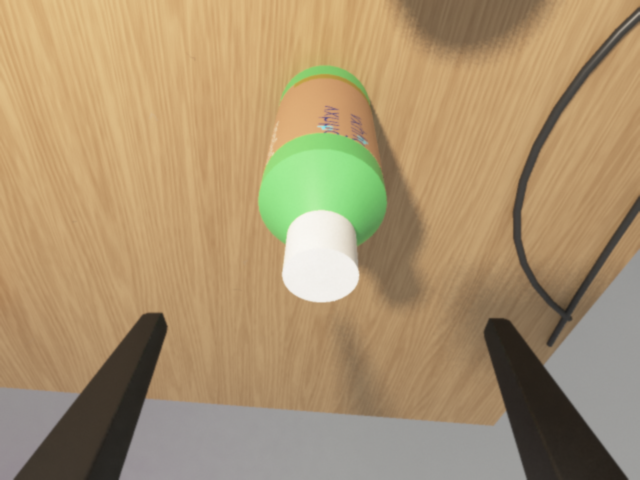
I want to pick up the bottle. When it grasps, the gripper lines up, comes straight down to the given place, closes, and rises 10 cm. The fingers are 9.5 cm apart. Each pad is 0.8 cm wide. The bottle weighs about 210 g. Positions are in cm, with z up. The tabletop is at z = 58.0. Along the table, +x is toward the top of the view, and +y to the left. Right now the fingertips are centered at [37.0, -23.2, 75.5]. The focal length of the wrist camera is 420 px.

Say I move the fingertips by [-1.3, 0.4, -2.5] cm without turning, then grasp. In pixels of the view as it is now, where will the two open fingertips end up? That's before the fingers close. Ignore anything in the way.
[182, 286] and [444, 290]

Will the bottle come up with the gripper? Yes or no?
No
